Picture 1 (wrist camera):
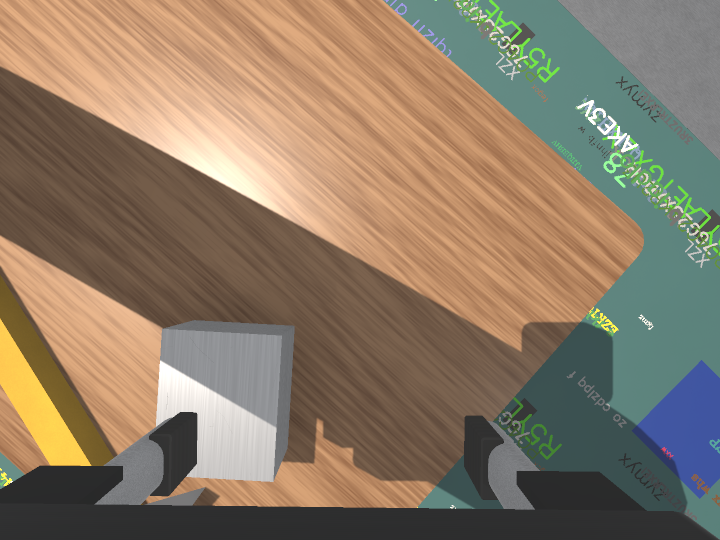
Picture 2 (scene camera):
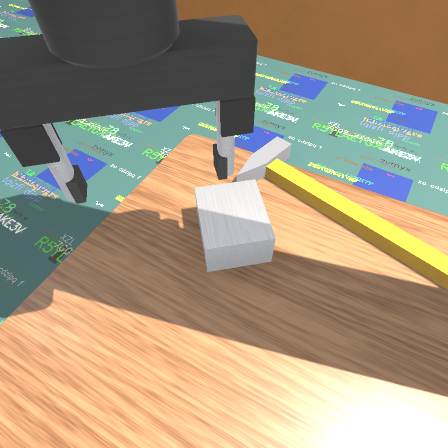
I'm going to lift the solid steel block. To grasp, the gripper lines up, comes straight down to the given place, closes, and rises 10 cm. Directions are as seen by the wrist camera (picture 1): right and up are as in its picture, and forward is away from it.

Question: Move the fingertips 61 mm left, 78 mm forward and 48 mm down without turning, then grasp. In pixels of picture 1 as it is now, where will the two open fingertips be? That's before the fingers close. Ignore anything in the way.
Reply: (147, 461) and (316, 463)

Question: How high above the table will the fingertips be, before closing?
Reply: 20 mm

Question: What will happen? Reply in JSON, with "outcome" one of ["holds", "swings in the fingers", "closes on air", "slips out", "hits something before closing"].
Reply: {"outcome": "swings in the fingers"}

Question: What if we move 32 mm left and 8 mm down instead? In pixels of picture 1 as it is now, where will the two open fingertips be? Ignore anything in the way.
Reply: (107, 461) and (373, 464)

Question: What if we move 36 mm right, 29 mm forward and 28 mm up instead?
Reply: (308, 343) and (528, 345)

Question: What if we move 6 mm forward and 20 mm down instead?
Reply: (204, 484) and (459, 487)

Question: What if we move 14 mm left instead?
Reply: (158, 438) and (424, 441)
